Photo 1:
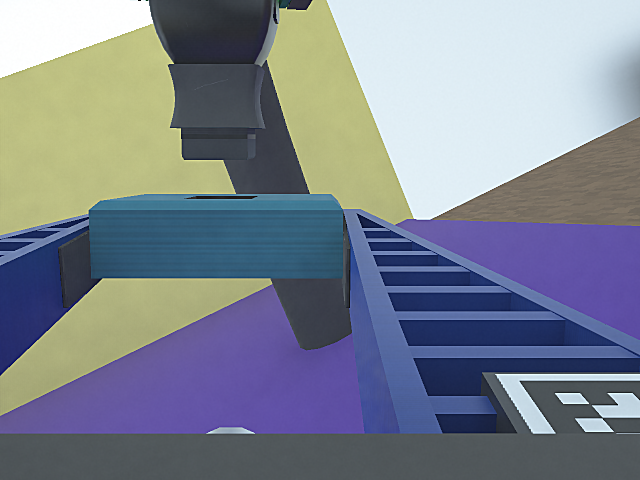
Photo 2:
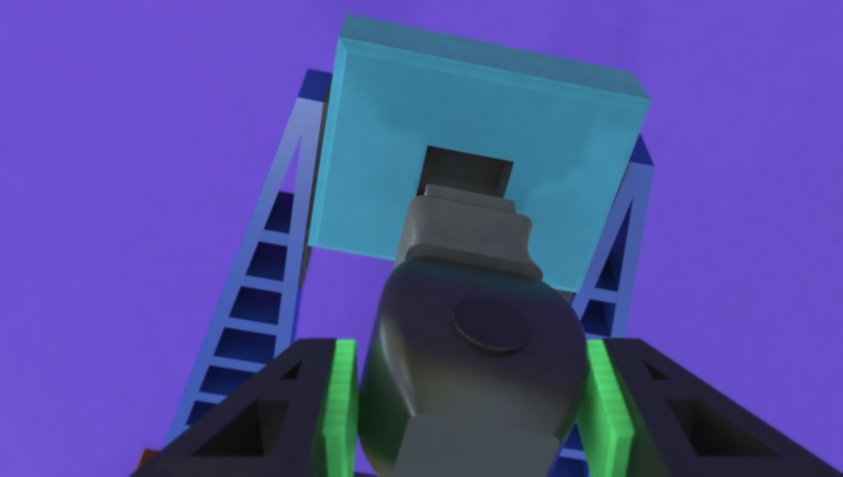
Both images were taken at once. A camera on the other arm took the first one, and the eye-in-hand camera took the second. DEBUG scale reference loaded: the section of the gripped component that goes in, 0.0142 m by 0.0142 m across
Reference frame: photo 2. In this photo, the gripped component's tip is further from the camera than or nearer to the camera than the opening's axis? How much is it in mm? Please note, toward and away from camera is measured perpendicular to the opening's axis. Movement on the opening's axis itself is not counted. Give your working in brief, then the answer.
Photo 2: tip at (459, 226), opening at (461, 192)
Photo 1: tip at (220, 158), opening at (222, 197)
Let g be the gap along the axis, d the offset away from photo 2's camera, and s the offset to the right in photo 2
s ≈ -0.7 mm
In photo 2 it looks 5.6 mm out along the axis: 0.46 g + 0.89 d = 5.6
In photo 1 it looks 8.7 mm out along the axis: 1.0 g - 0.04 d + 0.01 s = 8.7
Solving: g = 8.8 mm, d = 1.8 mm
=> further, 1.8 mm
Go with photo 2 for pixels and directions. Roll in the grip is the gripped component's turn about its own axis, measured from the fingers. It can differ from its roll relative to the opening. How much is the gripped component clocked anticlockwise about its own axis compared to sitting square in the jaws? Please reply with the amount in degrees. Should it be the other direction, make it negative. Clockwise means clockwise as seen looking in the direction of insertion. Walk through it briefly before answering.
Across its tip, its midline runs from (419, 218) to (499, 234)
Square in the fingers, that would run from (418, 226) to (501, 227)
So it's rolled about 12° clockwise
=> -12
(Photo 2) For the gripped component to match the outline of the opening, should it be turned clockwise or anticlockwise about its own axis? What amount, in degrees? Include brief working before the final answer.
Across its tip, its midline runs from (419, 218) to (499, 234)
Matched to the opening, that would run from (419, 219) to (499, 233)
So it's rolled about 1° clockwise
=> anticlockwise, 1°
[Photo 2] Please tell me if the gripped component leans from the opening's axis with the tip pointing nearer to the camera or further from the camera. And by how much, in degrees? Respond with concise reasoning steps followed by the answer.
If it were straight, the gripped component would be seen about 30° from end-on
It's seen about 32° from end-on
Its rear end leans 32 - 30 = 2° further from the camera, so its tip points nearer to the camera
=> nearer, 2°
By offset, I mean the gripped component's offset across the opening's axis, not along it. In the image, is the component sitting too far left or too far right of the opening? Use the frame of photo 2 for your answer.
Left
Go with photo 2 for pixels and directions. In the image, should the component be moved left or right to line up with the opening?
Right
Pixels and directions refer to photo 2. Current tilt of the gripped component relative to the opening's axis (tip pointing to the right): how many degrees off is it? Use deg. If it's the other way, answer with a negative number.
1
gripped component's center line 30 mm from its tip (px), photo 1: (217, 20)
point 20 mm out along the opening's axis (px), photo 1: (221, 109)
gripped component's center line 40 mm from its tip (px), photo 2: (469, 405)
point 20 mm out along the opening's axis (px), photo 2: (466, 253)
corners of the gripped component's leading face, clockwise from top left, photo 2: (428, 183), (510, 200), (488, 267), (411, 252)
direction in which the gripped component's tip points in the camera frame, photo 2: [0.01, -0.54, 0.84]
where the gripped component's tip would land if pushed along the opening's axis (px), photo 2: (458, 201)
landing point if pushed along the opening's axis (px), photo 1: (221, 197)
